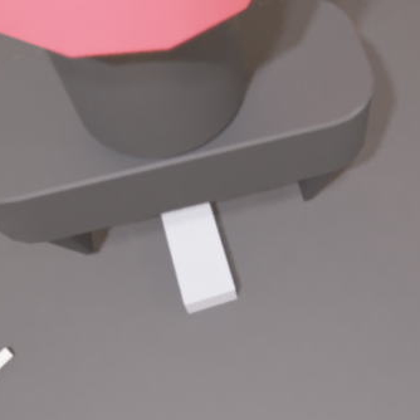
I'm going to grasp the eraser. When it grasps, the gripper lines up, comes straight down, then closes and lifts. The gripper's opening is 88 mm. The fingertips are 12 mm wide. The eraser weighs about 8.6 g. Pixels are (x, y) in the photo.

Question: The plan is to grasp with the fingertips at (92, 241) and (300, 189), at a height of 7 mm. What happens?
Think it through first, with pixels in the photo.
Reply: Way in: clear.
The fingers overlap it by 4 mm from their tips.
Width at the pads: 19 mm
Once gripped, the pads press on it head-on.
Weight: about 8.6 g
Center of mass: (195, 245), 12 mm horizontally from the middle of where it's gripped
The pads can hold that.
Answer: It's held firmly, and lifts cleanly.
